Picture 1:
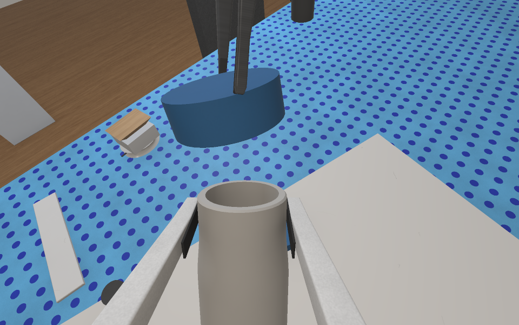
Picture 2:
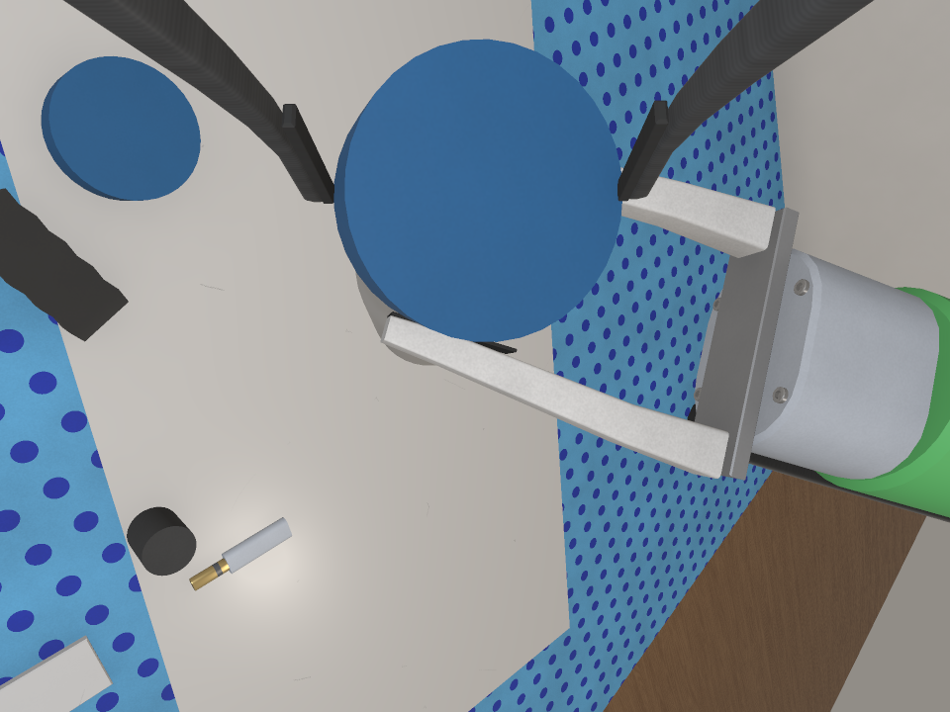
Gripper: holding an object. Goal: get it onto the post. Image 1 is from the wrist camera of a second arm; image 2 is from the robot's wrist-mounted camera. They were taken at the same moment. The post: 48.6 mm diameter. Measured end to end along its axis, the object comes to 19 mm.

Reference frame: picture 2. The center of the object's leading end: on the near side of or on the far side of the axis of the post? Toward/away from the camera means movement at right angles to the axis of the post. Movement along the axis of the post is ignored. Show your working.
Picture 2: leading end at x=463, y=203, post at x=437, y=229
Picture 1: leading end at x=230, y=121, post at x=242, y=192
Let g be the gap along the axis, d the offset away from picture 2's camera, and s the offset to the right in picture 2
s ≈ 5.4 mm
In picture 2 it looks 6.0 mm out along the axis: 0.3 g + 0.95 d - 0.05 s = 6.0
In picture 1 it looks 34.6 mm out along the axis: 0.94 g + 0.02 d - 0.34 s = 34.6
Solving: g = 38.9 mm, d = -5.7 mm
Answer: Near side
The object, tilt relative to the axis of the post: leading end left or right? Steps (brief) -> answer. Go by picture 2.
Leading end at x=463, y=203
10 mm back along its center line: x=478, y=200
If it were straight, that would be at x=467, y=186
The difference has a component of 13.4 px right
At about 5.1 px/mm, that's 13.4 / 5.1 = 2.6 mm
Its rear end leans asin(2.6 / 10) = 15° that way, so its leading end points left
Answer: Left
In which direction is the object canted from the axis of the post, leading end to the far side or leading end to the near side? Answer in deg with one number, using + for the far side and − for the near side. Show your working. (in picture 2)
Leading end at x=463, y=203
10 mm back along its center line: x=478, y=200
If it were straight, that would be at x=467, y=186
The difference has a component of 10.8 px to the near side
At about 4.91 px/mm, that's 10.8 / 4.91 = 2.2 mm
Its rear end leans asin(2.2 / 10) = 13° that way, so its leading end points to the far side
Answer: 13
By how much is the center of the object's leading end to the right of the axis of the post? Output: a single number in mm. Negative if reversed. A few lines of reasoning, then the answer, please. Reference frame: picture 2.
Leading end at x=463, y=203, post at x=437, y=229
Gap along the axis ≈ 38.8 mm
Pushed straight on, it lands at x=453, y=252
Its miss has a component of 19.7 px right
Scale that way ≈ 3.68 px/mm
Offset = 19.7 / 3.68 = 5.4 mm
Answer: 5.4
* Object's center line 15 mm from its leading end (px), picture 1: x=222, y=91
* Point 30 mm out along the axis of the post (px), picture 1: x=241, y=137
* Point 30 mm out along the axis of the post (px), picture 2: x=441, y=189
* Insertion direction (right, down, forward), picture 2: [-0.09, 0.10, 0.99]
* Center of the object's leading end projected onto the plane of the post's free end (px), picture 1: x=232, y=196
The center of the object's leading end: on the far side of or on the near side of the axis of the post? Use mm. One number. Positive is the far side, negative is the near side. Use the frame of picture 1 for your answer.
-5.5
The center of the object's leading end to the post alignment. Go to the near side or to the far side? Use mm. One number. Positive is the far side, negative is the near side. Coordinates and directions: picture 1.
5.5
